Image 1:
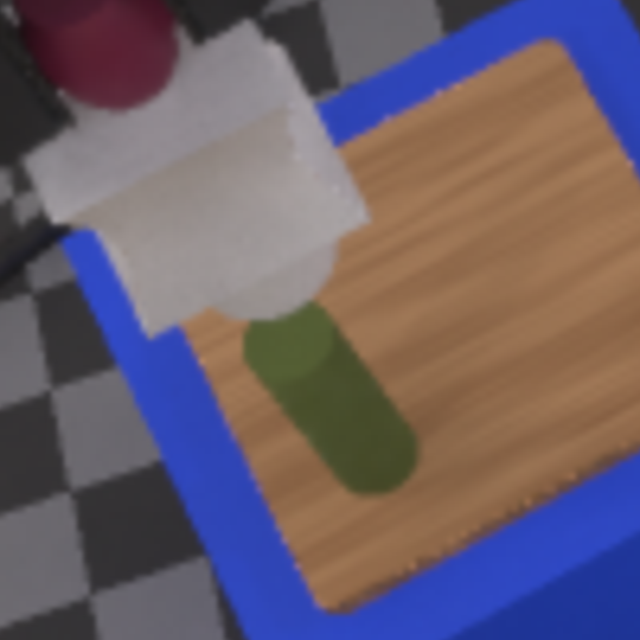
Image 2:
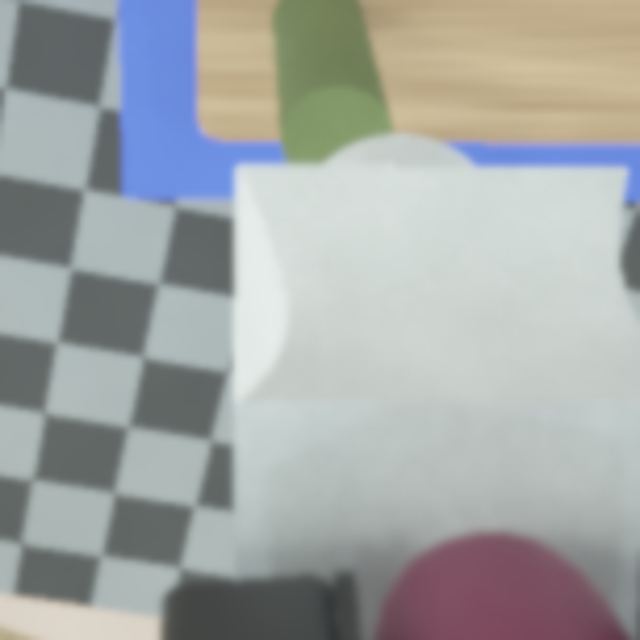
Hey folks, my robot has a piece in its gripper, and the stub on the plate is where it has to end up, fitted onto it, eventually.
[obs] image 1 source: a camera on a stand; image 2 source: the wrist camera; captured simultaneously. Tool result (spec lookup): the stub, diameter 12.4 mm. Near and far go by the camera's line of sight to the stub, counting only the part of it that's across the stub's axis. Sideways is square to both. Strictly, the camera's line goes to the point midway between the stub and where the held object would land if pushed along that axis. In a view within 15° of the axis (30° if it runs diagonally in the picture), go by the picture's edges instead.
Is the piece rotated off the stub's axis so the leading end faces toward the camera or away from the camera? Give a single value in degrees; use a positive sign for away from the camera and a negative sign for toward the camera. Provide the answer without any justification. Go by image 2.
0.0
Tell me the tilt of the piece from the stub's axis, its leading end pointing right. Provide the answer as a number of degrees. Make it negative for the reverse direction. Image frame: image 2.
0.0
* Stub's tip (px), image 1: [288, 339]
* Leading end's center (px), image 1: [266, 257]
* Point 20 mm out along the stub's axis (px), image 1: [238, 273]
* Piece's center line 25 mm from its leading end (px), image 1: [200, 166]
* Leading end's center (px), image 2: [394, 222]
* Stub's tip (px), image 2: [337, 140]
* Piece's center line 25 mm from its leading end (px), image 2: [429, 373]
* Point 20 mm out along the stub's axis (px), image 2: [351, 226]
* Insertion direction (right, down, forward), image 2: [-0.02, -0.41, 0.91]
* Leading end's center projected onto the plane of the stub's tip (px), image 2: [375, 137]
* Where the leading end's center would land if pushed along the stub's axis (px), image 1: [314, 322]
